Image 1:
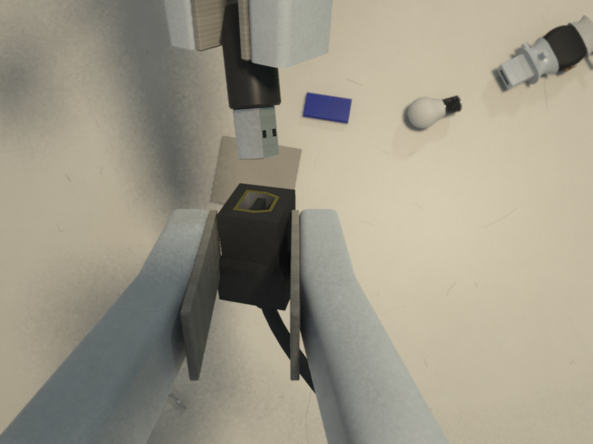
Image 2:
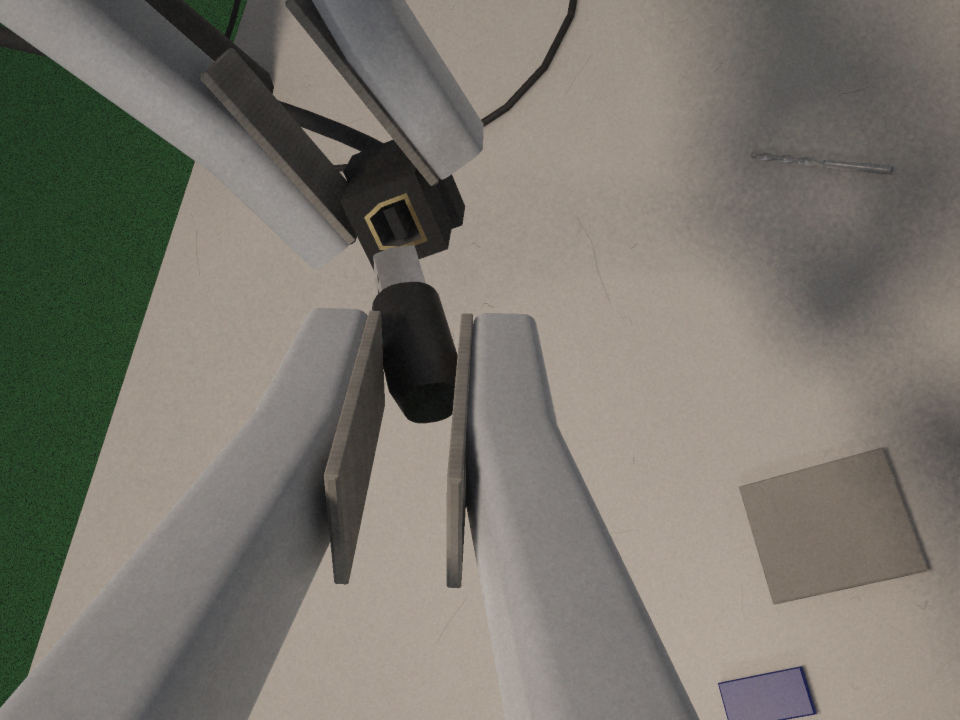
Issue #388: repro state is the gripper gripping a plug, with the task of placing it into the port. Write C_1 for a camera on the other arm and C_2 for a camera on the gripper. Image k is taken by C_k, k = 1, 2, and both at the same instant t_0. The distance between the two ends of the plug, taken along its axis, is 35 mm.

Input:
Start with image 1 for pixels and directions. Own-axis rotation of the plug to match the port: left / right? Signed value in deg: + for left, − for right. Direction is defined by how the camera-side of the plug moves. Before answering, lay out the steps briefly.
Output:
Across its tip, its midline runs from (249,157) to (271,157)
Matched to the port, that would run from (246,158) to (274,156)
So it's rolled about 23° left
So: -23
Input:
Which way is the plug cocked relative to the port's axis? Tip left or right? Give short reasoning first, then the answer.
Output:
Tip at (260,157)
20 mm back along its center line: (251,72)
If it were straight, that would be at (255,76)
The difference has a component of 3.5 px left
At about 4.4 px/mm, that's 3.5 / 4.4 = 0.8 mm
Its tail end leans asin(0.8 / 20) = 2° that way, so its tip points right
So: right
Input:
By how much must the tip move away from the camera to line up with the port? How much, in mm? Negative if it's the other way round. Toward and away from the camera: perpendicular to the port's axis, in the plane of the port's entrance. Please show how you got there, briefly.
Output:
Image 1: tip at (260,157), port at (257,201)
Image 2: tip at (394,264), port at (394,225)
Let g be the gap along the axis, d the offset away from image 1's camera, and s the offset to the right in image 1
s ≈ 1.4 mm
In image 1 it looks 10.7 mm out along the axis: 0.86 g + 0.52 d = 10.7
In image 2 it looks 2.1 mm across the axis (right is positive): 0.88 d - 0.48 s = 2.1
Solving: g = 10.5 mm, d = 3.2 mm
So: -3.2
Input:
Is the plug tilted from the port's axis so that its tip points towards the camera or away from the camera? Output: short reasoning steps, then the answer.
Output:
If it were straight, the plug would be seen about 64° from end-on
It's seen about 84° from end-on
Its tail end leans 84 - 64 = 20° away from the camera, so its tip points towards the camera
So: towards
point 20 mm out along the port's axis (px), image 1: (252,126)
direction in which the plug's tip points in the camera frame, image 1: [0.09, 0.97, 0.22]
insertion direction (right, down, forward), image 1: [0.02, 0.83, 0.55]
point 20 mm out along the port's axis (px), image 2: (380,269)
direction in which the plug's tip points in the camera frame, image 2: [-0.23, -0.68, 0.69]
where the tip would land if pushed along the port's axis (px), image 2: (401,241)
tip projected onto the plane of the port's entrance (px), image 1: (262,195)
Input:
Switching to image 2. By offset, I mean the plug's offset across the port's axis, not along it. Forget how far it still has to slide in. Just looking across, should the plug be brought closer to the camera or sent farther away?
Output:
closer
